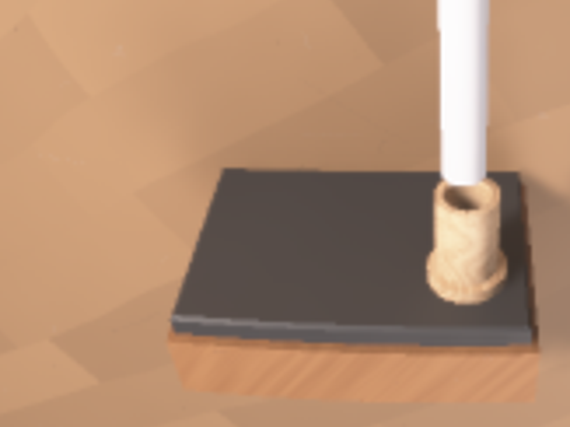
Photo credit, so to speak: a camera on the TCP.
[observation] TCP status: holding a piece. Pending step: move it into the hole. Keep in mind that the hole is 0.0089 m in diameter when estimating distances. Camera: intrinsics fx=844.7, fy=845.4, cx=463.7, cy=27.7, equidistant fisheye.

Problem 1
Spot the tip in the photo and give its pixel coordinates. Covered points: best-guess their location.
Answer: [464, 172]

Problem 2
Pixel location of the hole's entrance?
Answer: [467, 194]

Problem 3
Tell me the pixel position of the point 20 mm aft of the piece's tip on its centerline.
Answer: [464, 88]

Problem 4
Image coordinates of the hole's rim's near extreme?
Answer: [467, 208]

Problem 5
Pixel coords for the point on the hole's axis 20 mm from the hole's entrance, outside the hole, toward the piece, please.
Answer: [467, 113]

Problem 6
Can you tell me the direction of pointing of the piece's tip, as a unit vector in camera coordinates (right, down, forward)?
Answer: [0.00, 0.87, 0.49]

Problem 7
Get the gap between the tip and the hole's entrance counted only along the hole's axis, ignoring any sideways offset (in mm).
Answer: 5.6 mm

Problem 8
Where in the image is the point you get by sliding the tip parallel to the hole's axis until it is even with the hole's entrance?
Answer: [464, 193]

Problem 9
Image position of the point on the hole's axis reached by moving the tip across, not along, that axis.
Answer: [467, 172]
